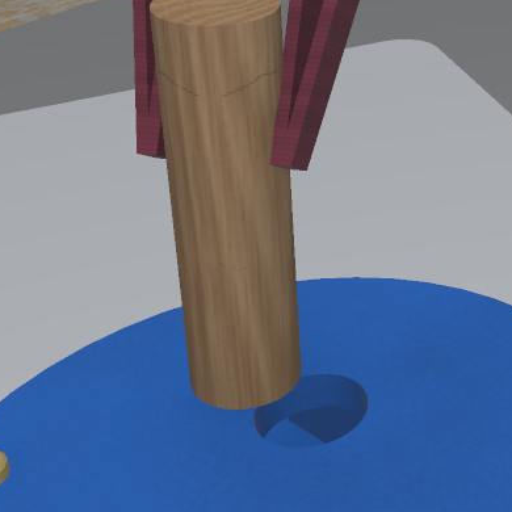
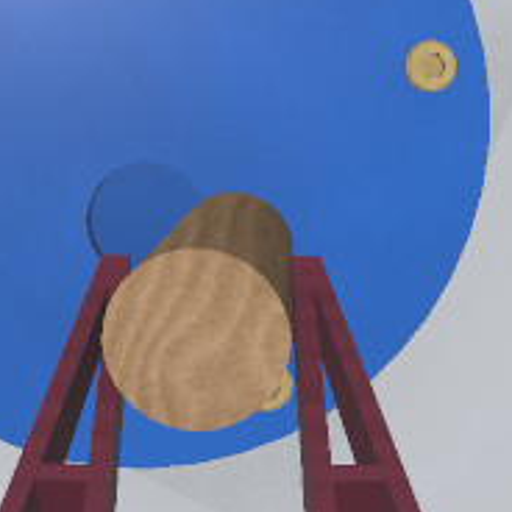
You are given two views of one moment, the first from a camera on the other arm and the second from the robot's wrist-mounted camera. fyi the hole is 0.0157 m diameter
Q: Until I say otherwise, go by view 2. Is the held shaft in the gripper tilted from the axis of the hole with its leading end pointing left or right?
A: Right
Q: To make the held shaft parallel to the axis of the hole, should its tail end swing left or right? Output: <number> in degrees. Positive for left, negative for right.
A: -4.3
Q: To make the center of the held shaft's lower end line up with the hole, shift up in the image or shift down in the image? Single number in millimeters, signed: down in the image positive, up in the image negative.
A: -3.6
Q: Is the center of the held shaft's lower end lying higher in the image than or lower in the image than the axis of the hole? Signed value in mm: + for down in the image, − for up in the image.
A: 3.6
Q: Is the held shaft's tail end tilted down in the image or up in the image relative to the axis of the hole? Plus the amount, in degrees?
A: Down, 1.6°
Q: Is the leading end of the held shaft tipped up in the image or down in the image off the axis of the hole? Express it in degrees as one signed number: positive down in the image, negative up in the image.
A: -1.6
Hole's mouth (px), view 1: (311, 409)
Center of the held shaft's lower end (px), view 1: (246, 374)
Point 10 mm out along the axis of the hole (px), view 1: (302, 351)
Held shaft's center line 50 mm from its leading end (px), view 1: (219, 50)
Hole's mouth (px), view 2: (146, 222)
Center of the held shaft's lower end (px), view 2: (234, 251)
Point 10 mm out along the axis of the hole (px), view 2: (142, 228)
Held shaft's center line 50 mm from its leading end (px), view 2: (201, 326)
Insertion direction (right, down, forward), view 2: [0.01, 0.11, 0.99]
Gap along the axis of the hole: 1.7 mm
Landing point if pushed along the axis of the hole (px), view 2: (233, 249)
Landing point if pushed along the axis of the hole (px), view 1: (248, 384)
